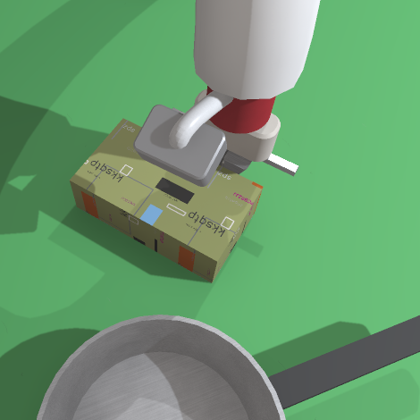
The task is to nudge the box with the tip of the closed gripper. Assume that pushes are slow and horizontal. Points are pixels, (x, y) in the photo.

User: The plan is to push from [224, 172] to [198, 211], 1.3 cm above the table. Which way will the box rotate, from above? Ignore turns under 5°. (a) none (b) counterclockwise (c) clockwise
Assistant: c
